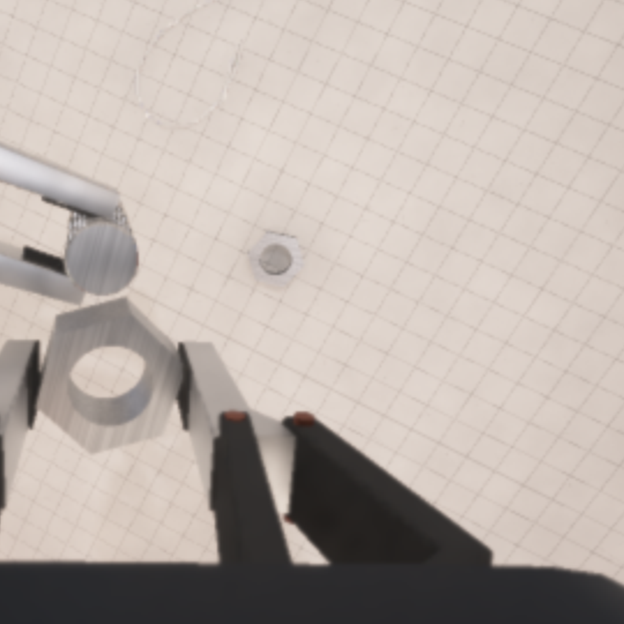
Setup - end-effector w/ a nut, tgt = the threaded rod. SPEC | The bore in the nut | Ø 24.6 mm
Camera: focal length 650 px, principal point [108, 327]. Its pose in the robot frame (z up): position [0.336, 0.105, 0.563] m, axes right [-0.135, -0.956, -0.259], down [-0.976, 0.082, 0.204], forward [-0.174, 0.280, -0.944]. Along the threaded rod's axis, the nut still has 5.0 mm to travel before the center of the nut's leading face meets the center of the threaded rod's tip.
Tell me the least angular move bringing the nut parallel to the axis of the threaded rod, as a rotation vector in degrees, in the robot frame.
[-2, 0, 0]
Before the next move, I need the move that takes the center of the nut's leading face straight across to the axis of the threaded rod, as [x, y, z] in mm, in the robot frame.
[31.2, -3.9, 3.2]
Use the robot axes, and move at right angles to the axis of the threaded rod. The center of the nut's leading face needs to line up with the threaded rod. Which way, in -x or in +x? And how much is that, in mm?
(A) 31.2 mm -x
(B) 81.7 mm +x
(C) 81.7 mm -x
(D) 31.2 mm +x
D
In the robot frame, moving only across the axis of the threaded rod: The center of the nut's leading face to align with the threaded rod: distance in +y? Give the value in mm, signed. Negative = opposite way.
-3.9
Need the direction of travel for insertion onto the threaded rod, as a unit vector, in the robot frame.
[0.13, 0.27, -0.95]
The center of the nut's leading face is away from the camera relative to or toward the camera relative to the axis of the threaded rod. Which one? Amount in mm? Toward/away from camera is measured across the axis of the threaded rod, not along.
31.6 mm away
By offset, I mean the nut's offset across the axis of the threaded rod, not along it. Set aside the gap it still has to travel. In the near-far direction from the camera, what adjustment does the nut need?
Move it nearer the camera.
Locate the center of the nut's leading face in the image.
[106, 362]
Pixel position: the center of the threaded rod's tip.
[101, 260]
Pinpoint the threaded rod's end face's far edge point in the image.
[104, 294]
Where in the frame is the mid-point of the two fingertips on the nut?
[108, 369]
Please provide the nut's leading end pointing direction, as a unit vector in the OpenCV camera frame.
[-0.07, -0.30, 0.95]
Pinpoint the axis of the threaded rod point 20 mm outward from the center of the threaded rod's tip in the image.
[103, 274]
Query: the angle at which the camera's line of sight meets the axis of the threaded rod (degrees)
12
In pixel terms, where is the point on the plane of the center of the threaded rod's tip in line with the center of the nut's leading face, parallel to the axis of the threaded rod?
[105, 356]
